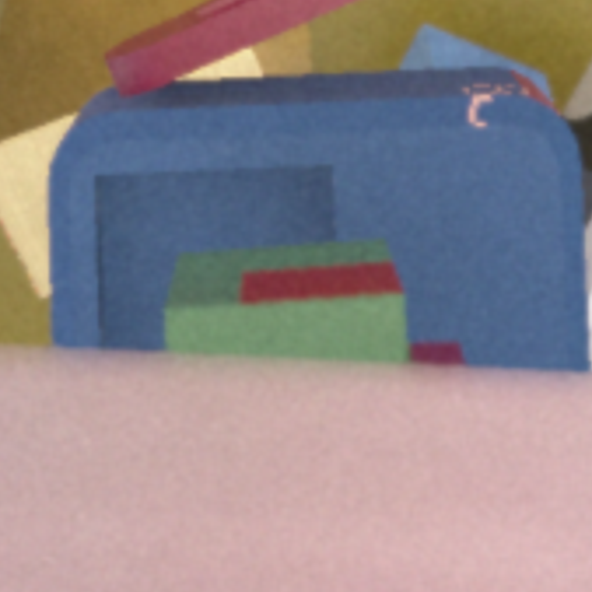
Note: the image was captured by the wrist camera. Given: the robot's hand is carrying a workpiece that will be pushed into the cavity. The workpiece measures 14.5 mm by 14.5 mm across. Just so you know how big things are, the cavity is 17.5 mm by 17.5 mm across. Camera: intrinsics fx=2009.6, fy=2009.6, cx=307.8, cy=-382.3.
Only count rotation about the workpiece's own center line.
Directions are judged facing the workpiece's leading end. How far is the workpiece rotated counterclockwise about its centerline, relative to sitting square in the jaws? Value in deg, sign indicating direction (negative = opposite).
-1
